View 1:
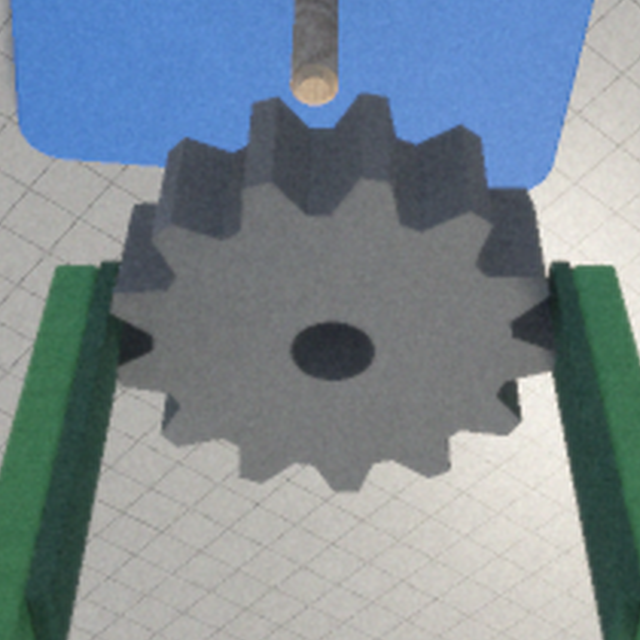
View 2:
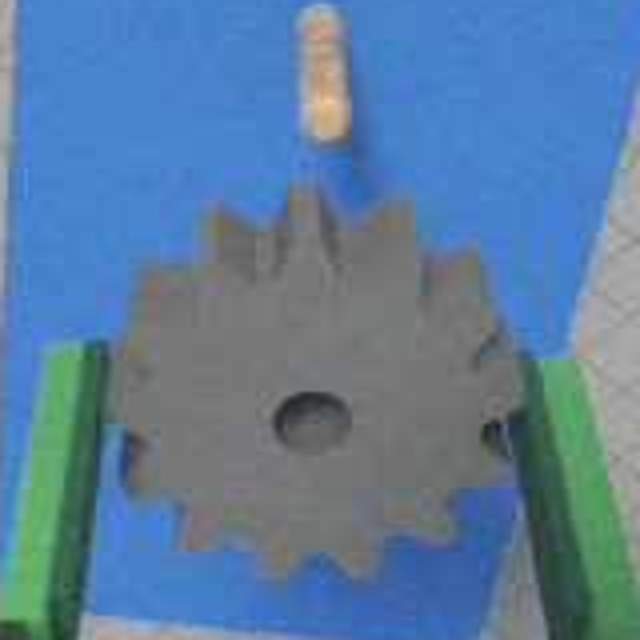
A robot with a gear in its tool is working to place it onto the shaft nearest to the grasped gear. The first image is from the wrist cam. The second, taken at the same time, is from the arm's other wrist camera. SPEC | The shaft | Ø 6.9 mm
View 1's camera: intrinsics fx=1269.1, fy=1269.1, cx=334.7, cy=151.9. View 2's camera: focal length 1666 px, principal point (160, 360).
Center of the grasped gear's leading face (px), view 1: (334, 260)
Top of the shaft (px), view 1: (314, 90)
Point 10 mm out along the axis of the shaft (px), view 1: (313, 130)
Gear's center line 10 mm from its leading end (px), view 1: (333, 326)
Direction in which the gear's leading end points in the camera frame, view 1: [0.01, -0.61, 0.79]
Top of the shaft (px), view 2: (325, 125)
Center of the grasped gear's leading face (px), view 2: (308, 354)
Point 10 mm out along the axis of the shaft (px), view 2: (327, 161)
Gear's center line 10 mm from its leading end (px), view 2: (311, 405)
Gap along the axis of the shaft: 44.1 mm
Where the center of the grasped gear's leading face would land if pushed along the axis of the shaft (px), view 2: (302, 166)
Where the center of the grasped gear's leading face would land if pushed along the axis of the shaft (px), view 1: (334, 51)
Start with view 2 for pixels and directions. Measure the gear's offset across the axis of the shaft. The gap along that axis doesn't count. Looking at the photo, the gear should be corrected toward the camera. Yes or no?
Yes
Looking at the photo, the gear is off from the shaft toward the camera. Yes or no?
No
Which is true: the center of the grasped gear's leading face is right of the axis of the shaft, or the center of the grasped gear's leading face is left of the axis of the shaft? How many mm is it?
Left, 3.4 mm
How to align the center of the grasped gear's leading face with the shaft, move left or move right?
Right
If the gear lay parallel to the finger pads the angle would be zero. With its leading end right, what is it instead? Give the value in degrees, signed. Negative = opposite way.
-1
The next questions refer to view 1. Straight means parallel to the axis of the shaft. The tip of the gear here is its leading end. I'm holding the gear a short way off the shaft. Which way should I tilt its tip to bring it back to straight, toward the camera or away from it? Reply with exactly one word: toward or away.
away
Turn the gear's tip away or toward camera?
away
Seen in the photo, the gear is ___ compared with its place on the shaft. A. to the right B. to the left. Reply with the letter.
A
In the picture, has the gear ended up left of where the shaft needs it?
No
